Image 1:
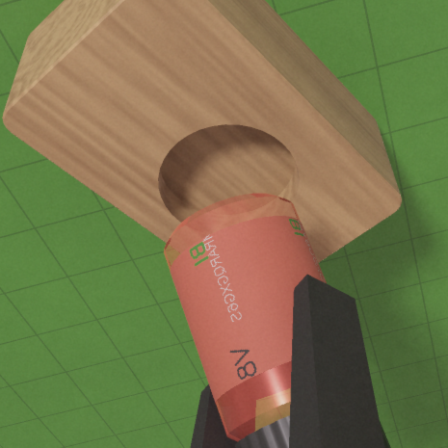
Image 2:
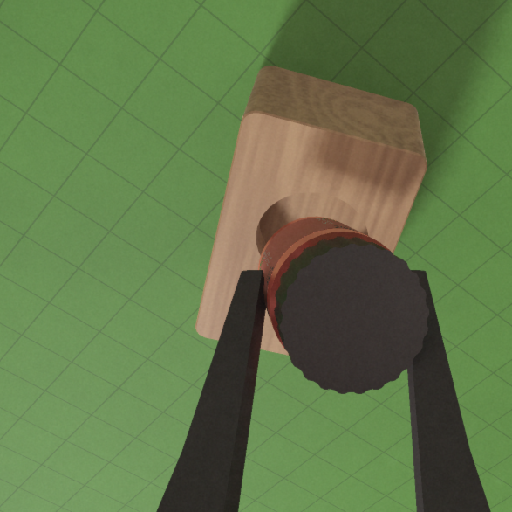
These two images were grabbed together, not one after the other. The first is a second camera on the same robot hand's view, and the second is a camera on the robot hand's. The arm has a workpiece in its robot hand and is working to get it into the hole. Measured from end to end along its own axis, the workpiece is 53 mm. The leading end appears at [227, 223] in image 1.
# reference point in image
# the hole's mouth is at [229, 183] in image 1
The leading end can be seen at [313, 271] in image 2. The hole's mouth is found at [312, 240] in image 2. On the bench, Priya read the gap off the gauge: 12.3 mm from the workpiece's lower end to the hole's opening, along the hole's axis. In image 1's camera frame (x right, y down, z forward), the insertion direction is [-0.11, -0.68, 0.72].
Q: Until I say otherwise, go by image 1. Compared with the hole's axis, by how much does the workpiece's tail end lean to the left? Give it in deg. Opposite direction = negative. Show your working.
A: Leading end at [227, 223]
30 mm back along its center line: [280, 362]
If it were straight, that would be at [234, 338]
The difference has a component of 46.5 px to the right
At about 5.61 px/mm, that's 46.5 / 5.61 = 8.3 mm
Its tail end leans asin(8.3 / 30) = 16° that way, so its leading end points to the left
Answer: -16

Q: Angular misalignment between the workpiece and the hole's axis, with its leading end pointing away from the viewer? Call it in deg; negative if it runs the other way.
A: -26

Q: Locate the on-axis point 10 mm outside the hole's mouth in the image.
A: [231, 214]

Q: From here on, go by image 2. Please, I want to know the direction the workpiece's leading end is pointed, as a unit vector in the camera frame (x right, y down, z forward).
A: [-0.20, -0.06, 0.98]

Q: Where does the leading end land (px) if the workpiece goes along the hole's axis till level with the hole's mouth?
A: [315, 242]

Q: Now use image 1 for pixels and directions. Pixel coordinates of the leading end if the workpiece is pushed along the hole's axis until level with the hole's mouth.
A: [225, 185]

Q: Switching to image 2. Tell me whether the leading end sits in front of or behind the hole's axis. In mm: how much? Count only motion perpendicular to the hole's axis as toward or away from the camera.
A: Behind, 0.4 mm

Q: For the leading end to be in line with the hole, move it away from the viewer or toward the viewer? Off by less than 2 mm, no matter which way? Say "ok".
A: ok

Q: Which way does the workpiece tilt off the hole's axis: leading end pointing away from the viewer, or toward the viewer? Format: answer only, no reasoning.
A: Away

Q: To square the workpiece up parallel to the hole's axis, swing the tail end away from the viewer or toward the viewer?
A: Away
